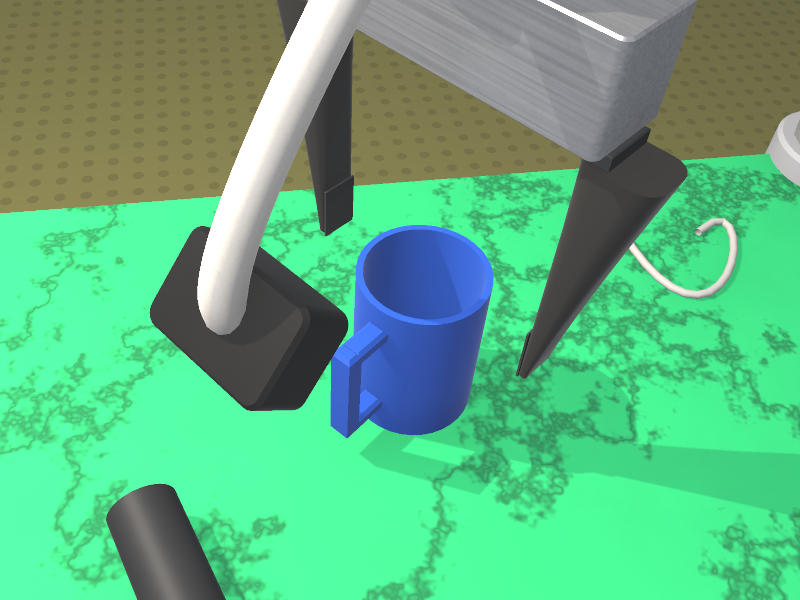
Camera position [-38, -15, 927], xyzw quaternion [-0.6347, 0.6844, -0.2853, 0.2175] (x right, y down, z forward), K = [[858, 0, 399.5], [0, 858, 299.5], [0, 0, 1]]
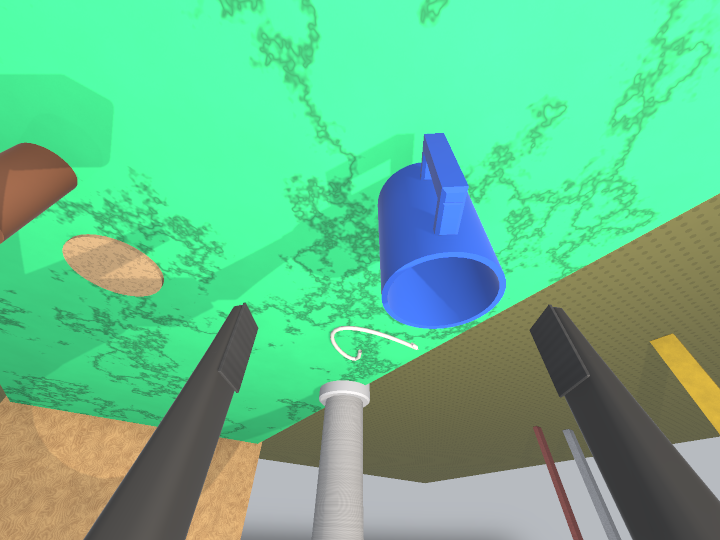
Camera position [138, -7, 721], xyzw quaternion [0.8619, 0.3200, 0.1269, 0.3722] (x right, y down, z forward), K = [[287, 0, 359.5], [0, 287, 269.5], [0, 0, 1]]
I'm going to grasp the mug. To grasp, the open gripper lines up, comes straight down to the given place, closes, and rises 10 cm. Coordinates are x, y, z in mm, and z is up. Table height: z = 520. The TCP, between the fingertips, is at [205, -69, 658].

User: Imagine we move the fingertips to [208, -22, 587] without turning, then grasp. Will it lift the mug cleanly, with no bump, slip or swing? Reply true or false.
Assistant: false
